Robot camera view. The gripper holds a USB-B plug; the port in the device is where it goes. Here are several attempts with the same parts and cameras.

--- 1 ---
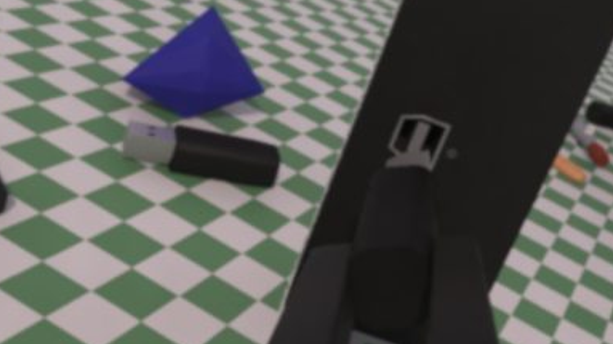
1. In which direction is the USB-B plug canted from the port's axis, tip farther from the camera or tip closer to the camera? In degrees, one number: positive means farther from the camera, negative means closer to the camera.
2
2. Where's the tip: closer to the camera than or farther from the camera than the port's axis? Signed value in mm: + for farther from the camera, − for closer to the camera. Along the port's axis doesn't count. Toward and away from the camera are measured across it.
1.8

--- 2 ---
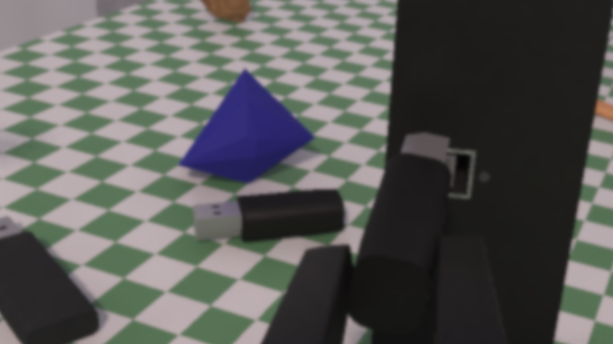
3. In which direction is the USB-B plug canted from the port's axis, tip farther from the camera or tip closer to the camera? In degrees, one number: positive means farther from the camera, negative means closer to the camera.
-2
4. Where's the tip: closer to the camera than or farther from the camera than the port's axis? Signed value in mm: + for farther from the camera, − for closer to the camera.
-8.2

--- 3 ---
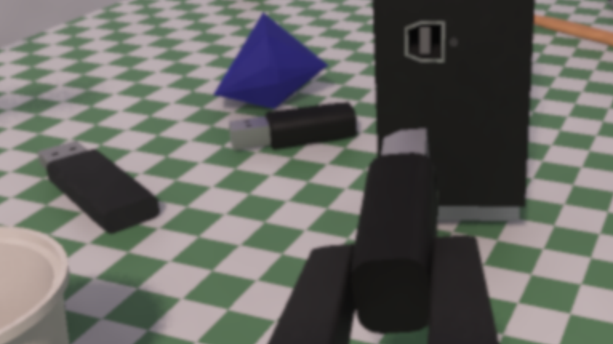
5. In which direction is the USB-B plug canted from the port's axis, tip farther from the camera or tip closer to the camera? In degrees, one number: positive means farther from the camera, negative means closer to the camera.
-3
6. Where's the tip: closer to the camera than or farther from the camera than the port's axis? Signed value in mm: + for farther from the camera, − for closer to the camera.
0.7

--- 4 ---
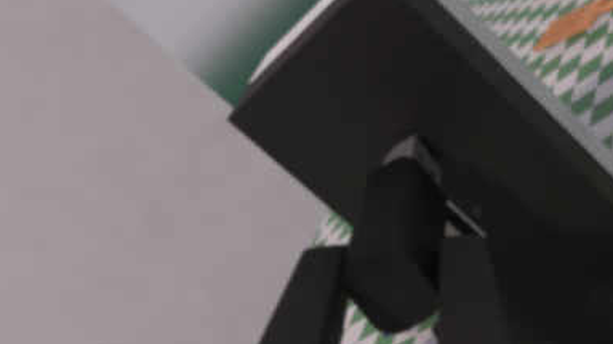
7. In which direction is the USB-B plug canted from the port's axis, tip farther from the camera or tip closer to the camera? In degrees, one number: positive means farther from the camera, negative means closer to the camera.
1
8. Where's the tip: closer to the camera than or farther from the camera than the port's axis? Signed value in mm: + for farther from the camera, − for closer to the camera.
-14.7

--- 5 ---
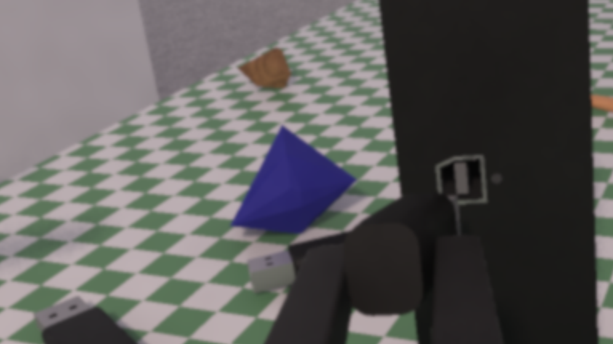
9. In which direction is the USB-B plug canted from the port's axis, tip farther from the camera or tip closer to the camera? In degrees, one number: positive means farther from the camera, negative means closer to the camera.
17
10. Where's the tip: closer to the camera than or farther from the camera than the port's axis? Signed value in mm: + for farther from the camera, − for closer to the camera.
1.1

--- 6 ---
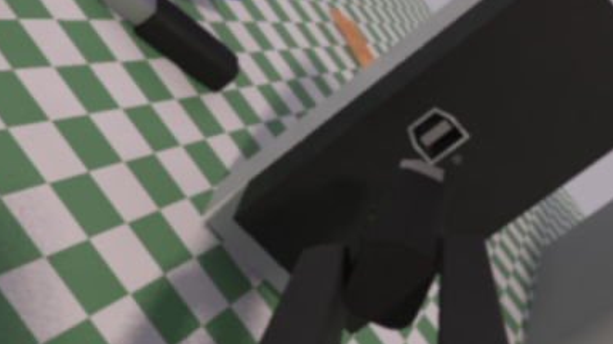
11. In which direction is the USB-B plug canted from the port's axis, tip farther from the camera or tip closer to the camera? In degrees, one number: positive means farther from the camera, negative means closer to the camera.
6
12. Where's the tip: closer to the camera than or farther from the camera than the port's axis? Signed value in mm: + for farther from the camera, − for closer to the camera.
-0.1

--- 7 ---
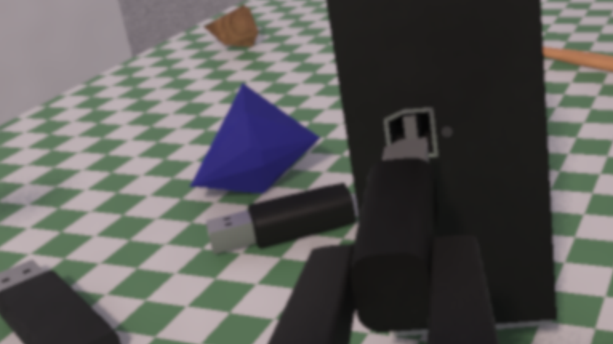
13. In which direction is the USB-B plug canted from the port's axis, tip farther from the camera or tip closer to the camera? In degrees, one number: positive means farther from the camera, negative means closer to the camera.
0
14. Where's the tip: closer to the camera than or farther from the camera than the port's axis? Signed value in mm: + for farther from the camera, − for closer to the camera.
0.0

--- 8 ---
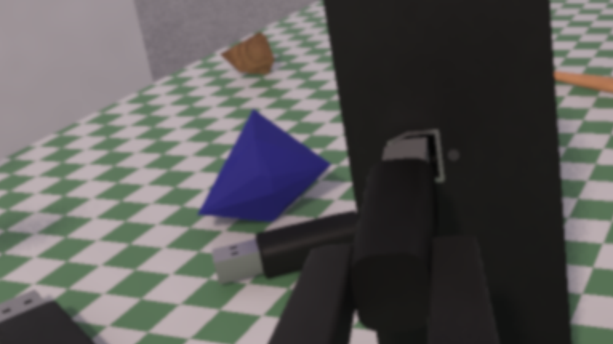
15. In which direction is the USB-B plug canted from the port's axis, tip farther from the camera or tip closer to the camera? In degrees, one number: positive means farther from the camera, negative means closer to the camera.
-2
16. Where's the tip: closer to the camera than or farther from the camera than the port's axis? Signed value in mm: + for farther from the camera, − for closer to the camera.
-0.4
